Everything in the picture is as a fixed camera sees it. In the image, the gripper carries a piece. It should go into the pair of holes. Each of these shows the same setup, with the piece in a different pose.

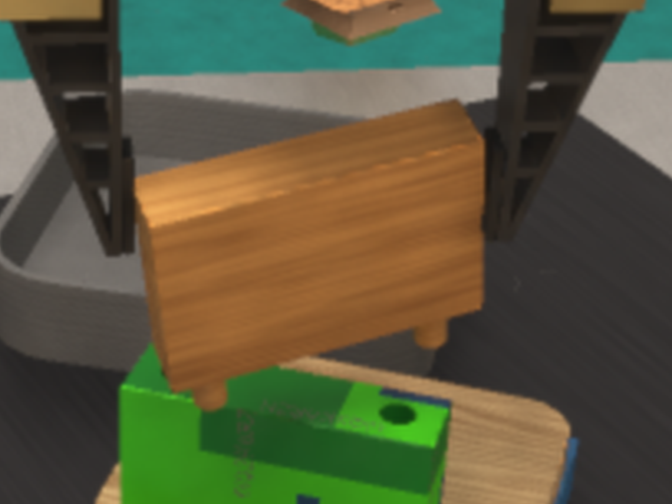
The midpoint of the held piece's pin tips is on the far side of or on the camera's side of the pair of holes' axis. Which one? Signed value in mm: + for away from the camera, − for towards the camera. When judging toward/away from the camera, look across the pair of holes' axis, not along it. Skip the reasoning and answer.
-5.2

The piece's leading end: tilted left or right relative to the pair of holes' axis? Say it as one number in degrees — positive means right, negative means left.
+5

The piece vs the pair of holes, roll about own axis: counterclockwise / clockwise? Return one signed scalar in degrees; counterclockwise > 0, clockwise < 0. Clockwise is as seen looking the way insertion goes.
+34

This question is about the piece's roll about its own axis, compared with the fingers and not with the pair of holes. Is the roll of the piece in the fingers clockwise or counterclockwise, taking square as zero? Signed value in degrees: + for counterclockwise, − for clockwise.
+12

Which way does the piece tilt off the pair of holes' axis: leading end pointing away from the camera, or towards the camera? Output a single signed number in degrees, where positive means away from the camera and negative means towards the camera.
+15

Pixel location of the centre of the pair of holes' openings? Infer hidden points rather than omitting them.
[288, 392]

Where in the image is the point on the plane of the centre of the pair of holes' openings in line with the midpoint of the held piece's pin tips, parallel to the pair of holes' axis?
[318, 408]

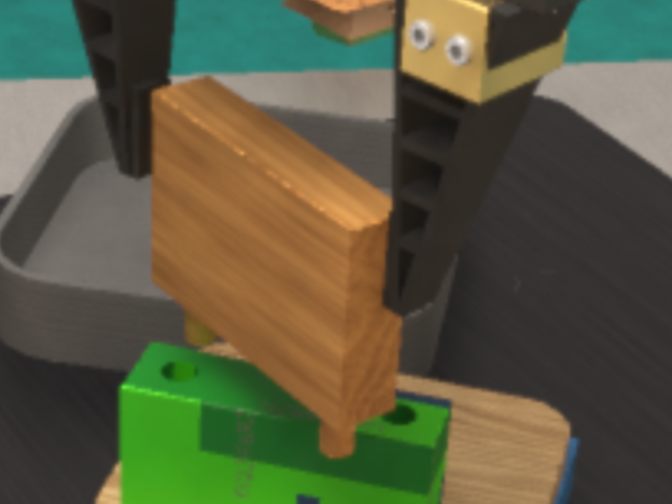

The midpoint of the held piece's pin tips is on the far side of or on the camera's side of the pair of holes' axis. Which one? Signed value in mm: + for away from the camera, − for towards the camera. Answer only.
-4.8

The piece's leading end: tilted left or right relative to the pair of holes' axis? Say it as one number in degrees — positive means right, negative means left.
+1

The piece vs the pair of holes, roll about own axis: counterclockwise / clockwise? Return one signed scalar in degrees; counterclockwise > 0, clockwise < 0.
-38

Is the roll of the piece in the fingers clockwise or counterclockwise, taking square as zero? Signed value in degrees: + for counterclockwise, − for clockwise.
-10

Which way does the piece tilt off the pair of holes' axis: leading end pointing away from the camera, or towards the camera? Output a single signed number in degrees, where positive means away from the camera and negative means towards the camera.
+2

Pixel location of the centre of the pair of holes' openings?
[288, 392]

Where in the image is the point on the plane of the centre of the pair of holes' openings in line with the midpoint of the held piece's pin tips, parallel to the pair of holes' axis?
[265, 404]

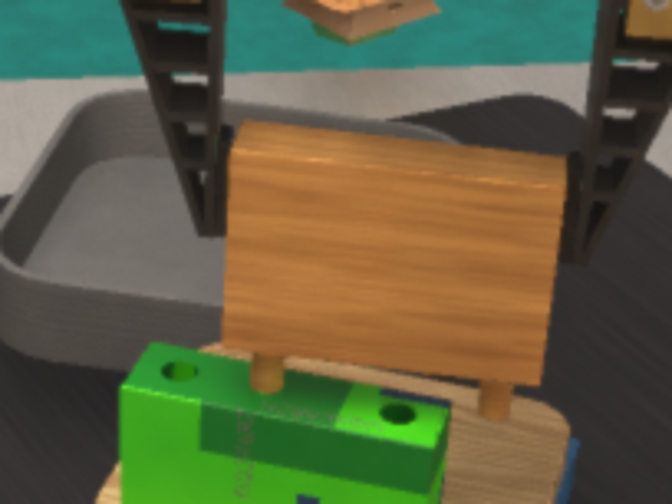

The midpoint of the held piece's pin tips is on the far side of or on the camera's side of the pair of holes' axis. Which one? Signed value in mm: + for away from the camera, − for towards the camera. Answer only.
-3.1

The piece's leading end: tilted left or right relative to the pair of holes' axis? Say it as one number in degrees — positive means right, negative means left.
0

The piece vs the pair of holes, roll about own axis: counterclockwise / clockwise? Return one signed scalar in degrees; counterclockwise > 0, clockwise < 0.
+8

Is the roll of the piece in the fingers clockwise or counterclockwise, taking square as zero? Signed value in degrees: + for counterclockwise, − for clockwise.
-5

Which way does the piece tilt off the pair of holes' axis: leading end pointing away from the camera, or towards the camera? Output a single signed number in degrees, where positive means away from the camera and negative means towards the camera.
0

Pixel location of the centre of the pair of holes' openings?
[288, 392]

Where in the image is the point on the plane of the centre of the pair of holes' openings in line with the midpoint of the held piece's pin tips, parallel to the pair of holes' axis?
[379, 407]
